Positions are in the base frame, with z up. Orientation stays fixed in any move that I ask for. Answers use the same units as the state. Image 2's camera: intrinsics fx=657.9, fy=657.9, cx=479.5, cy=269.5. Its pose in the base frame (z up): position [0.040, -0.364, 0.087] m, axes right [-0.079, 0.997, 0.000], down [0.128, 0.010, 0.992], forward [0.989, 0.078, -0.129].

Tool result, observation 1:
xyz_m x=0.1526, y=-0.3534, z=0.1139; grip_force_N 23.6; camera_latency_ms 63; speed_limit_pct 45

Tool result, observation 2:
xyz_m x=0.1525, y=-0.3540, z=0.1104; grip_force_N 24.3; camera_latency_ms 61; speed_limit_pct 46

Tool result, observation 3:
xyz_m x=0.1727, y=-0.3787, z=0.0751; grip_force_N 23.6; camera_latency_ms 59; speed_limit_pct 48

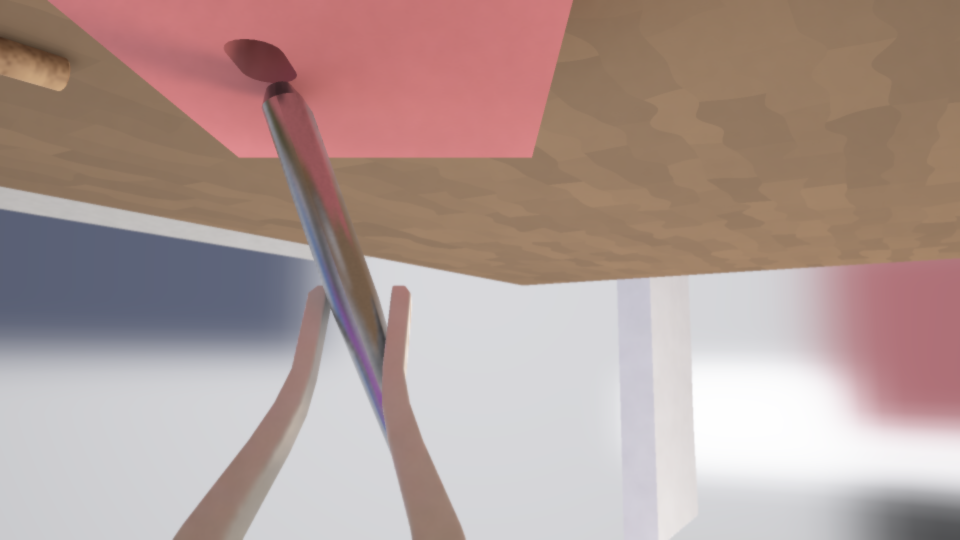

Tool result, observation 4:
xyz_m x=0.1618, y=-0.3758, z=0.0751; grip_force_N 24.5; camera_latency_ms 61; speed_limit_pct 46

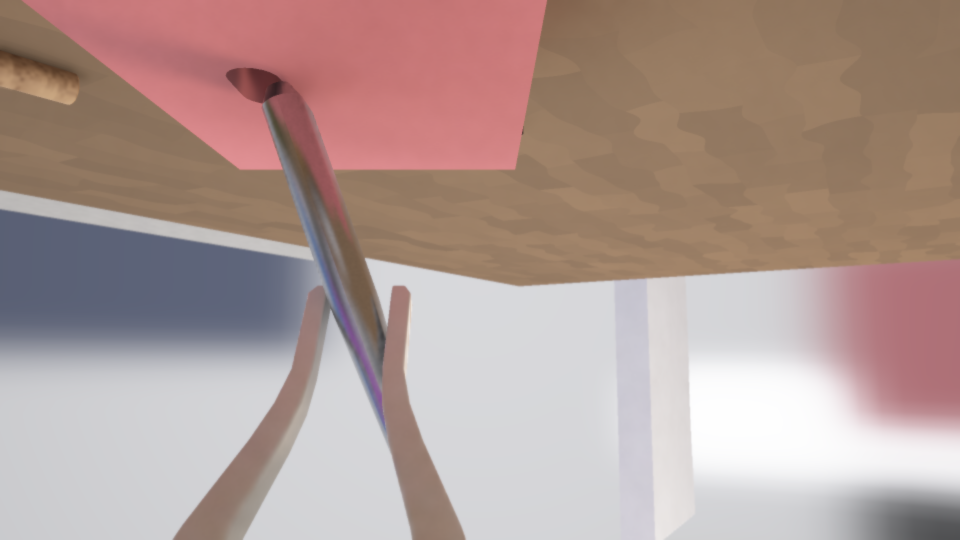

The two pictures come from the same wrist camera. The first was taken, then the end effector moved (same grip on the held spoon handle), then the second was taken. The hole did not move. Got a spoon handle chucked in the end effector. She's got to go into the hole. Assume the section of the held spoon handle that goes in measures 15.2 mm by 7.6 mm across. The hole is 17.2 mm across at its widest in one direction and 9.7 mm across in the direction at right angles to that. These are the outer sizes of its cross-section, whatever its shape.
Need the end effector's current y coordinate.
-0.3758
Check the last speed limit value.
46%
